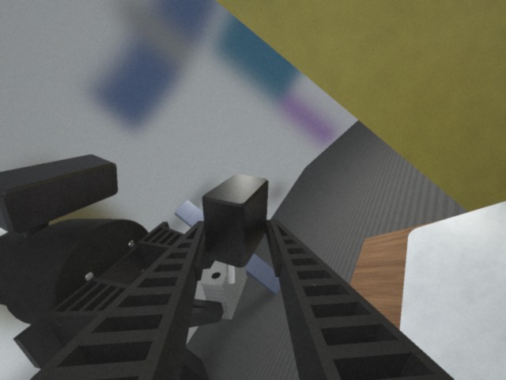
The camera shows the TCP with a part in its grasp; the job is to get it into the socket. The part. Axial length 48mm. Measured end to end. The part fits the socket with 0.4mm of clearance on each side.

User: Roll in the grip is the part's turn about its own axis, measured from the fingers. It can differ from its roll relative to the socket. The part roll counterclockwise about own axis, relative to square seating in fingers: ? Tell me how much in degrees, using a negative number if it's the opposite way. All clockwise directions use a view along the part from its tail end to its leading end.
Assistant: -26
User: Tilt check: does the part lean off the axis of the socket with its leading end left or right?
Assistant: left
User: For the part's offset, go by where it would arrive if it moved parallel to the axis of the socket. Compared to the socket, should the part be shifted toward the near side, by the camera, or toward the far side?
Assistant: Toward the far side, 10 mm.
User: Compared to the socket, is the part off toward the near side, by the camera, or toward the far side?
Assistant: Toward the near side, 10 mm.
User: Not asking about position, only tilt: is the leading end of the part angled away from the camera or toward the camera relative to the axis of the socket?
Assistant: away
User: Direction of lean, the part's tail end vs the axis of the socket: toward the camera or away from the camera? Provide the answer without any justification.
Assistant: toward
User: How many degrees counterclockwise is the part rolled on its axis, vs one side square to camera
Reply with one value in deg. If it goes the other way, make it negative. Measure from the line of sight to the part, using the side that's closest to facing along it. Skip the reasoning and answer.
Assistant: -26
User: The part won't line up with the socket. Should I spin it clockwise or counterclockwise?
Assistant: Spin it 7° counterclockwise.
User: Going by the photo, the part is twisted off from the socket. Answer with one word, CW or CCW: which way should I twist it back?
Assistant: CCW
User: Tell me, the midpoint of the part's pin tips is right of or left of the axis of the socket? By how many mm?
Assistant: right, 8 mm
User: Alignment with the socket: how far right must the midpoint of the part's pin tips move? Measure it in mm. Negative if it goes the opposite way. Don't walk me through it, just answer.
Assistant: -8
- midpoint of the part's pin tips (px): [239, 268]
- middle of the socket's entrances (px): [222, 263]
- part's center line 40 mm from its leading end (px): [238, 202]
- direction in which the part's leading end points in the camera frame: [-0.02, 0.92, 0.39]
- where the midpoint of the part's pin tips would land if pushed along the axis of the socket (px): [239, 270]
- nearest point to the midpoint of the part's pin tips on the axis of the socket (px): [222, 261]
